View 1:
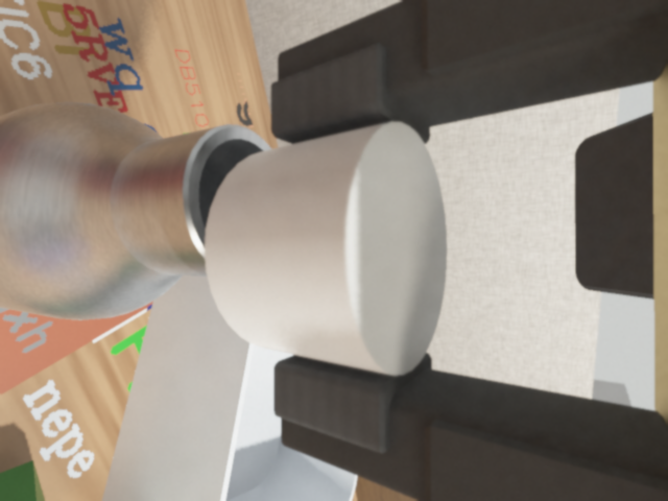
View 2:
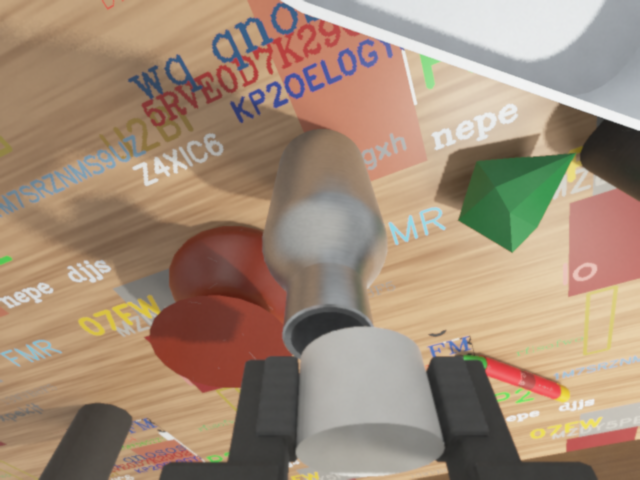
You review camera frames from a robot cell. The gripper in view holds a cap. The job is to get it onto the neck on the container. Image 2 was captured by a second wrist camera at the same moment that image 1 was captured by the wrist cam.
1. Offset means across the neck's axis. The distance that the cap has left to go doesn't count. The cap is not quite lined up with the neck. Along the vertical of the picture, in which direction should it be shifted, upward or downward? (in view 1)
Upward

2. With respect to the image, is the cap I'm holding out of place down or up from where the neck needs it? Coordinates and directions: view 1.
down

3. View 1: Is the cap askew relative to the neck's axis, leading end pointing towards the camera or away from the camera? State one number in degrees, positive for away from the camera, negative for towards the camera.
+6

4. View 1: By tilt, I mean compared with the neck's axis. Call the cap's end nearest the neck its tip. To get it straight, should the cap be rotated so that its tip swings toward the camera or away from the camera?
Toward the camera

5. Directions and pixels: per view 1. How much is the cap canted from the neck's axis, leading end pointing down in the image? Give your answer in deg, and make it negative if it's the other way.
+1
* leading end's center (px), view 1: (286, 249)
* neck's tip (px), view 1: (248, 203)
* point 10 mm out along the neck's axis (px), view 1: (297, 199)
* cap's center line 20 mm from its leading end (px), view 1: (401, 248)
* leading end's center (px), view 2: (360, 361)
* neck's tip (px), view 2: (328, 338)
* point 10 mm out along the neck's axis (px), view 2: (330, 370)
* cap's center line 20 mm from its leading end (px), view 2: (368, 446)
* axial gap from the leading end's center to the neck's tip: 8 mm
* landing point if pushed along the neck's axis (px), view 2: (357, 337)
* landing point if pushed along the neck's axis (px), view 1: (249, 249)
